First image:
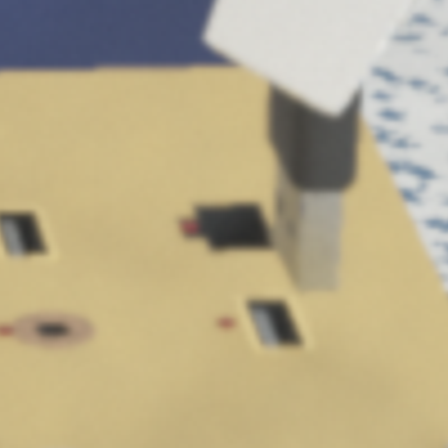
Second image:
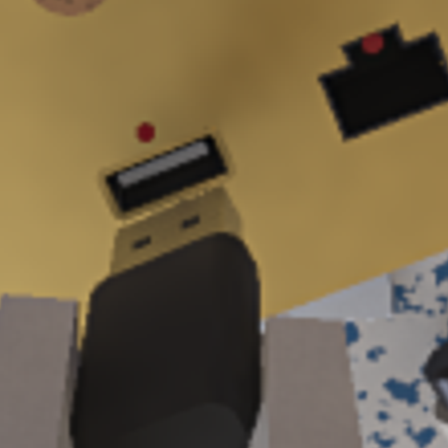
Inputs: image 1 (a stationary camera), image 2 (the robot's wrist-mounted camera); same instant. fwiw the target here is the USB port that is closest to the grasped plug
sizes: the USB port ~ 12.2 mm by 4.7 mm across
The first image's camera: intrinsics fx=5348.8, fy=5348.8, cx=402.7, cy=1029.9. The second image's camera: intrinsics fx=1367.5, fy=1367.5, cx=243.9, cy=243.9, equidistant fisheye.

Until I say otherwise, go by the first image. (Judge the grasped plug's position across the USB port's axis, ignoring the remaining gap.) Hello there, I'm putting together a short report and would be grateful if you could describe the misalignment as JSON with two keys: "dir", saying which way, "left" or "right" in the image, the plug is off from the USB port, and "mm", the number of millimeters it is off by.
{"dir": "right", "mm": 2.9}

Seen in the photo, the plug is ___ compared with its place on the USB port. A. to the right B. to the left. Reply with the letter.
A
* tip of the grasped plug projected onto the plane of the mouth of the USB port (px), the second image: (178, 198)
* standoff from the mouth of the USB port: 6.2 mm

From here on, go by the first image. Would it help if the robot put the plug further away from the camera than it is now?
No

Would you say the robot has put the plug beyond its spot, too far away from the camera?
Yes
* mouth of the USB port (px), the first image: (274, 322)
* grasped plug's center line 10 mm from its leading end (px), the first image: (309, 180)
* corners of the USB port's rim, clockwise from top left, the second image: (102, 176), (212, 133), (229, 172), (121, 214)

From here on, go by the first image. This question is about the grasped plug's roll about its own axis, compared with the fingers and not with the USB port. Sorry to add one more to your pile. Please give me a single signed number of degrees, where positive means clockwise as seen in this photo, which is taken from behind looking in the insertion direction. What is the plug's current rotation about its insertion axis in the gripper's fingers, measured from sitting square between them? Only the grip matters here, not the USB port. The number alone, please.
-30.6

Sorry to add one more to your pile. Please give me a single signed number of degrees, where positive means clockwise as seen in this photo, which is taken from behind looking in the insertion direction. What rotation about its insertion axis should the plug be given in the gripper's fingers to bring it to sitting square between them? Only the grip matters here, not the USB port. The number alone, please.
30.6
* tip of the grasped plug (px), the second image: (178, 224)
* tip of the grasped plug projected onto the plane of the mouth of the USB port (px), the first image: (301, 321)
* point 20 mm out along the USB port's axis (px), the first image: (282, 146)
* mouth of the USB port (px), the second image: (166, 174)
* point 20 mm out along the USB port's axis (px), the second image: (163, 265)

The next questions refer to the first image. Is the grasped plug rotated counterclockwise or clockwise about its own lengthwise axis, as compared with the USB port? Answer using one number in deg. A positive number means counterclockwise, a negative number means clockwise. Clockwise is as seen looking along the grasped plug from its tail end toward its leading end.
3.0
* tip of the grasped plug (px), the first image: (304, 267)
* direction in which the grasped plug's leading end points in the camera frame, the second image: [-0.01, -0.47, 0.88]
